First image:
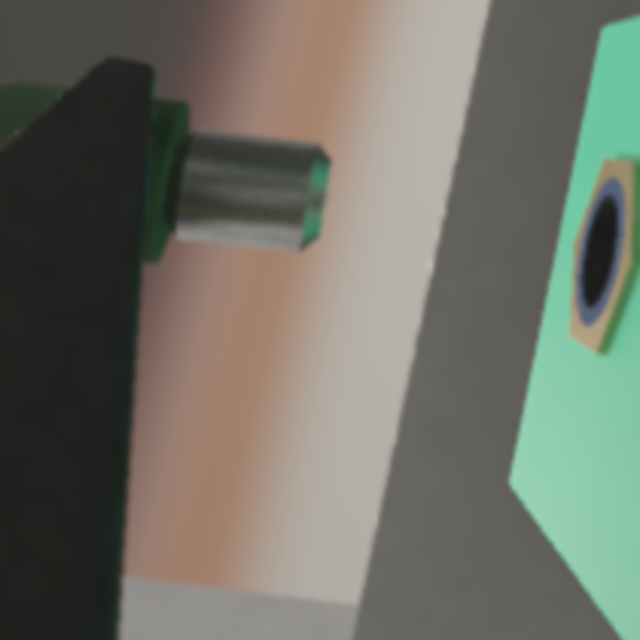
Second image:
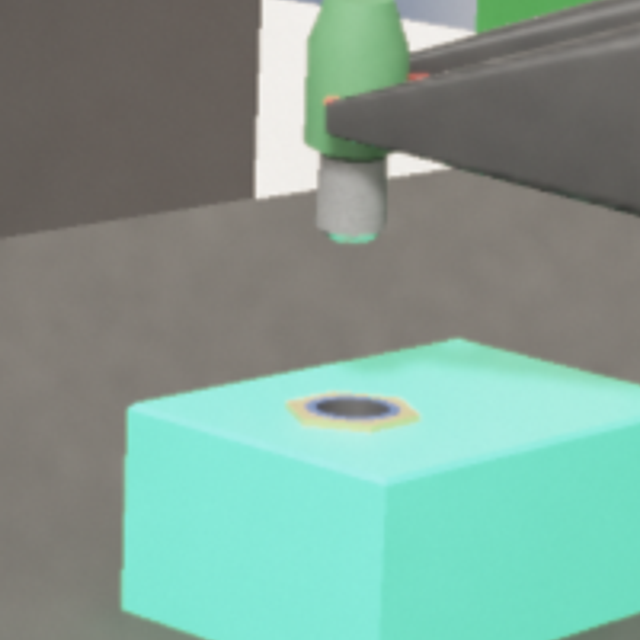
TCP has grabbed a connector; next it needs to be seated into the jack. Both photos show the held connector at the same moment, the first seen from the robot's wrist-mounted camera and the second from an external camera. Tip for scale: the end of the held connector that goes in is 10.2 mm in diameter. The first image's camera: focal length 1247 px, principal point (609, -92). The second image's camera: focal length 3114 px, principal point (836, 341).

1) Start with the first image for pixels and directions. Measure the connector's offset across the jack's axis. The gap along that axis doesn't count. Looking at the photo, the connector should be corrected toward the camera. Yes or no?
Yes

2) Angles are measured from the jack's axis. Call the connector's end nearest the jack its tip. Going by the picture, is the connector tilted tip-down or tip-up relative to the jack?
tip-up

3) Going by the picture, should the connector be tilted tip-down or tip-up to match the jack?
tip-down

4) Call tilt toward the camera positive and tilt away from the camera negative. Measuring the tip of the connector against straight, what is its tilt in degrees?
+6°

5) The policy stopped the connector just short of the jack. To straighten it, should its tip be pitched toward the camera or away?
Its tip should be pitched away from the camera.

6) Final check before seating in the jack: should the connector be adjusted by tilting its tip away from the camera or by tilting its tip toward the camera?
It should be adjusted by tilting its tip 6° away from the camera.
